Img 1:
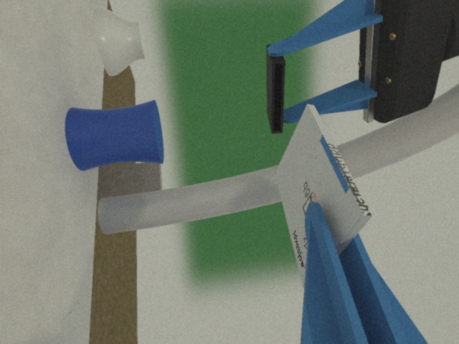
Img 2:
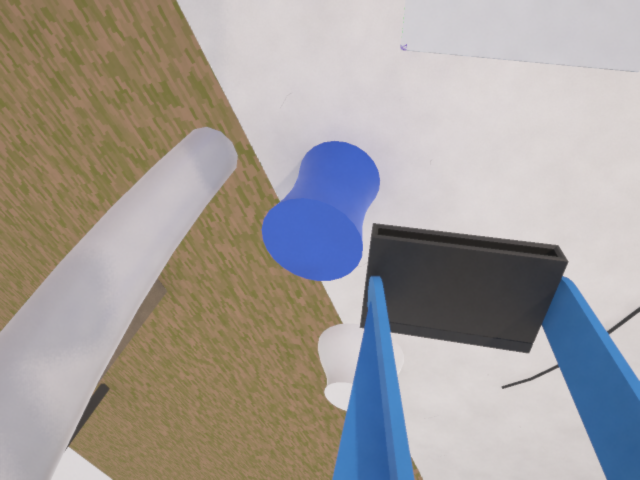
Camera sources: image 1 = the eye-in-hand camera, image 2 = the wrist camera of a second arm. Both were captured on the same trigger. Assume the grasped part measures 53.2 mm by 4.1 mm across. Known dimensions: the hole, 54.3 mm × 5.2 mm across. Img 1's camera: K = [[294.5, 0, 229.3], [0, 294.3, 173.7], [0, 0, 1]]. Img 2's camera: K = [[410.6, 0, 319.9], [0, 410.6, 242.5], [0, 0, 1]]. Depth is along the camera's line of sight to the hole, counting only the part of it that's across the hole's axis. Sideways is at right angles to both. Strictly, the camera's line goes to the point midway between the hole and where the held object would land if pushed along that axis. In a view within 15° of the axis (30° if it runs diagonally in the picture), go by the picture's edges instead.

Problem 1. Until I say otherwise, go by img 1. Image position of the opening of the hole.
(277, 100)
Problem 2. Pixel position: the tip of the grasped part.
(292, 142)
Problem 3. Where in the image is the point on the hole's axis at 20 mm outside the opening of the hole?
(281, 114)
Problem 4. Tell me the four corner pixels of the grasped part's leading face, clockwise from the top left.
(307, 103), (313, 105), (280, 174), (274, 173)
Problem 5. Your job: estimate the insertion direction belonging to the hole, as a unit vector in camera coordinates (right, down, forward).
[-0.01, -0.65, 0.76]
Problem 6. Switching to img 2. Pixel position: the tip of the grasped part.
(507, 58)
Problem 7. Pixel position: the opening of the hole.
(465, 240)
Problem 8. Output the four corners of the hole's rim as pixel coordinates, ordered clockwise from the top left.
(378, 225), (554, 247), (559, 256), (377, 233)
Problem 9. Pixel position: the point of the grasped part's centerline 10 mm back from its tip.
(519, 11)
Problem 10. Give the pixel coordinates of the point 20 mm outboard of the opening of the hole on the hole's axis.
(480, 180)
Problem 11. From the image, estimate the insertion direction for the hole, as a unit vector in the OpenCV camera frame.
[-0.04, 0.85, 0.52]
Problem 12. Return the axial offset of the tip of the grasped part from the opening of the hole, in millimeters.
52.3 mm
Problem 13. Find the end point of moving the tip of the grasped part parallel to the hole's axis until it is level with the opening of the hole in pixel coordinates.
(460, 243)
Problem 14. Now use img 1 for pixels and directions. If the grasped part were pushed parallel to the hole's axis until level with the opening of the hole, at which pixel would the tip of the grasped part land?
(280, 102)
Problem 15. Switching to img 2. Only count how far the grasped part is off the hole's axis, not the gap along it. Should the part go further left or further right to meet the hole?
right
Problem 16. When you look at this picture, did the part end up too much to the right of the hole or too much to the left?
left
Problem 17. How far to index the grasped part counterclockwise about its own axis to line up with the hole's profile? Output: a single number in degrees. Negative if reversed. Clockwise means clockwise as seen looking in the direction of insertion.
19
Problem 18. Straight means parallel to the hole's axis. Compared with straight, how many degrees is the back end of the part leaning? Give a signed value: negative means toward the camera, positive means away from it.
-3°
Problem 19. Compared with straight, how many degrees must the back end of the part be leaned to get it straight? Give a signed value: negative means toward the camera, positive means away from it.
+3°
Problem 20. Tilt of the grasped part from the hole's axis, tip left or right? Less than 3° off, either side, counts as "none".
none
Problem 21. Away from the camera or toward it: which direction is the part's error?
Toward the camera.
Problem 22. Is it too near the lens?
Yes
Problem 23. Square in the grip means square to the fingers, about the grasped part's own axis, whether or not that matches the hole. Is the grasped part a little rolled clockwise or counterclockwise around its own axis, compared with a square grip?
clockwise
